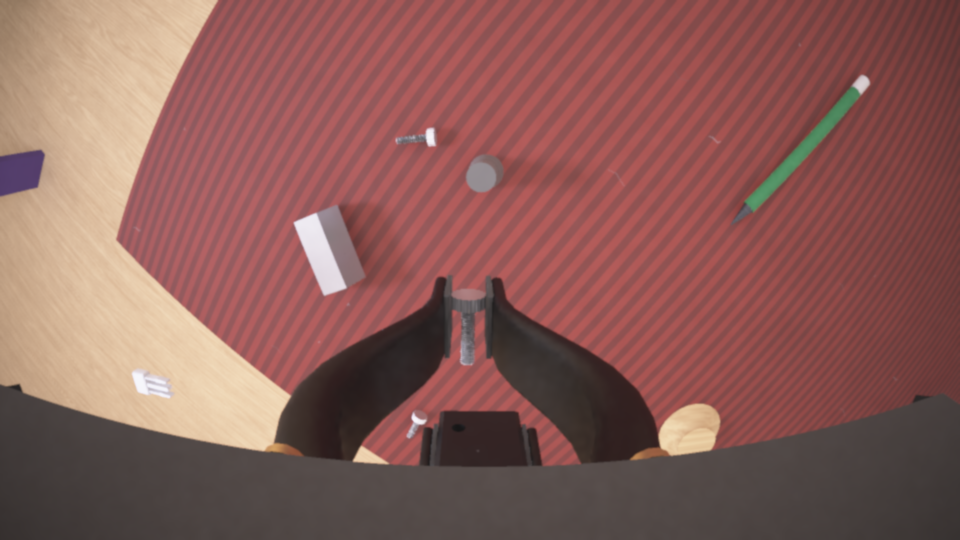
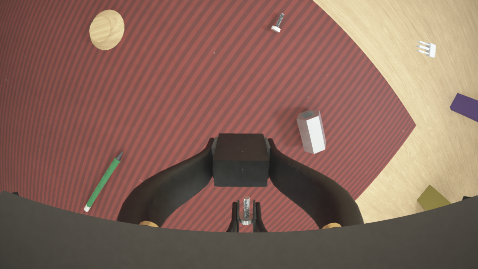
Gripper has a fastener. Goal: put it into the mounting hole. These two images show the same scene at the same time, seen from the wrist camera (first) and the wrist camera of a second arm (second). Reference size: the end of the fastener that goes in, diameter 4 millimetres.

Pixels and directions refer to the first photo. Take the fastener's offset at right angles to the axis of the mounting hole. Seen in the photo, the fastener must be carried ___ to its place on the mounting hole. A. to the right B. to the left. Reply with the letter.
B
